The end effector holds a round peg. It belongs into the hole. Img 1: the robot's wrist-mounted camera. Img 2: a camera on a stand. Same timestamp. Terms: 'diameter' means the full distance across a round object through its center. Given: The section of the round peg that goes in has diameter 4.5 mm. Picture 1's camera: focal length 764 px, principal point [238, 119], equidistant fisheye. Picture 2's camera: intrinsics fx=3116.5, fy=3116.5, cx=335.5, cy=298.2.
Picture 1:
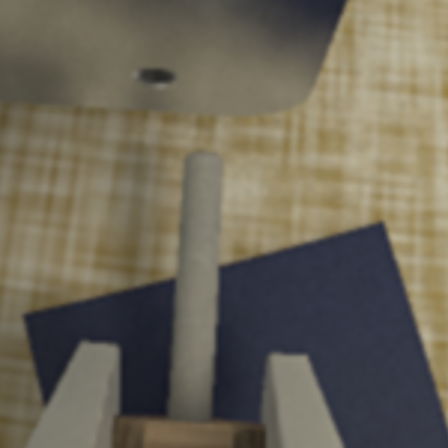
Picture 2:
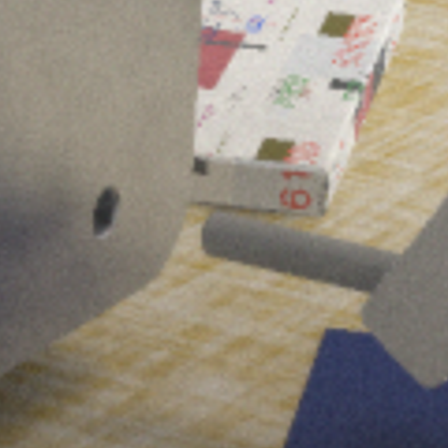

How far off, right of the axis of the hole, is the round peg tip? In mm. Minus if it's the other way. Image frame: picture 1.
6.2
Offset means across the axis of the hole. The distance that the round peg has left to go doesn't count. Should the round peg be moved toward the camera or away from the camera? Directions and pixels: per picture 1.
toward the camera
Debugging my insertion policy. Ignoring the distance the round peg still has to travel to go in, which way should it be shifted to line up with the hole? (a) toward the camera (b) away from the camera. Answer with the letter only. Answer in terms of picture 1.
a
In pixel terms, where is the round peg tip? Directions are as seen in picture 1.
[204, 156]
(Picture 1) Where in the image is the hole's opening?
[155, 78]
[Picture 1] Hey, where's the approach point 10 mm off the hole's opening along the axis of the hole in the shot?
[148, 161]
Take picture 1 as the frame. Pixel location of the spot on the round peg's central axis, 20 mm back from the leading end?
[194, 334]
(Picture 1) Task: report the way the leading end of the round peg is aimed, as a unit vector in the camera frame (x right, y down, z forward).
[0.04, -0.94, 0.35]
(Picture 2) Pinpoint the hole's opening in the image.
[106, 212]
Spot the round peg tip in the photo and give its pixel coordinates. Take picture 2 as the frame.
[209, 232]
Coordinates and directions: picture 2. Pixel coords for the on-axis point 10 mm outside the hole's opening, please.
[196, 233]
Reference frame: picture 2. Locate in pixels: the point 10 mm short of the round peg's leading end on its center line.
[300, 253]
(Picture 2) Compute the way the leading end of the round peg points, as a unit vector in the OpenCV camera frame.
[-0.90, -0.21, 0.38]
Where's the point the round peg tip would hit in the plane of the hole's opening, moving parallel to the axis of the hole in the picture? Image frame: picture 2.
[135, 215]
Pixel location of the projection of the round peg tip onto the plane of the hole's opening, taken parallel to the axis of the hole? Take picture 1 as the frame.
[208, 88]
